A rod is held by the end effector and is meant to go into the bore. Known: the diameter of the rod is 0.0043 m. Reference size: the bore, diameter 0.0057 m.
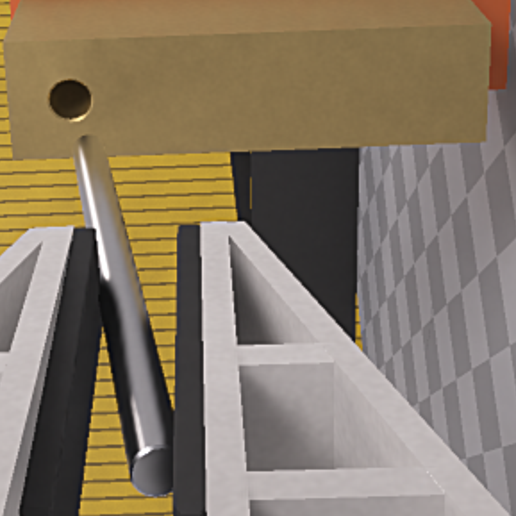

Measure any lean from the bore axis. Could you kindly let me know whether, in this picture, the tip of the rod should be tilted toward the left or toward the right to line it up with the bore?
The tip should be tilted toward the right.

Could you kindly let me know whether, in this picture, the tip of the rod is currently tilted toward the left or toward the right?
The tip is tilted toward the left.

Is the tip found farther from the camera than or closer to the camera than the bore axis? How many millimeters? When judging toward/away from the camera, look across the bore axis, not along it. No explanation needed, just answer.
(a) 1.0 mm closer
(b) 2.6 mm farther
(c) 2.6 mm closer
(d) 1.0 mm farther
b

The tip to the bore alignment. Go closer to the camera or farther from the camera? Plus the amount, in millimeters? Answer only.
2.6 mm closer

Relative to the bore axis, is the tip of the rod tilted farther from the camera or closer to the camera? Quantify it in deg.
6° farther

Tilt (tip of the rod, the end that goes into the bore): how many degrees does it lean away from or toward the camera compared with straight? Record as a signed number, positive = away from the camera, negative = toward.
6°

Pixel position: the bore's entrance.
(70, 100)

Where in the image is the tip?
(88, 149)

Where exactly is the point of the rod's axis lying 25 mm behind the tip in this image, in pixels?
(105, 227)

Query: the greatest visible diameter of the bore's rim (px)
42

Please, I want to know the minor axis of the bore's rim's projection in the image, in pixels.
39

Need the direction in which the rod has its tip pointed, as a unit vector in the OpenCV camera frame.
[-0.16, -0.22, 0.96]

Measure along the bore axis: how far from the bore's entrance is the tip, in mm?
9.0 mm

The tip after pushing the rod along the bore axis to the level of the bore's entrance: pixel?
(93, 122)

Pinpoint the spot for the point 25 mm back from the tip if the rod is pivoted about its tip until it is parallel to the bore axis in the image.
(73, 244)

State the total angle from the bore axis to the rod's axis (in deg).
9
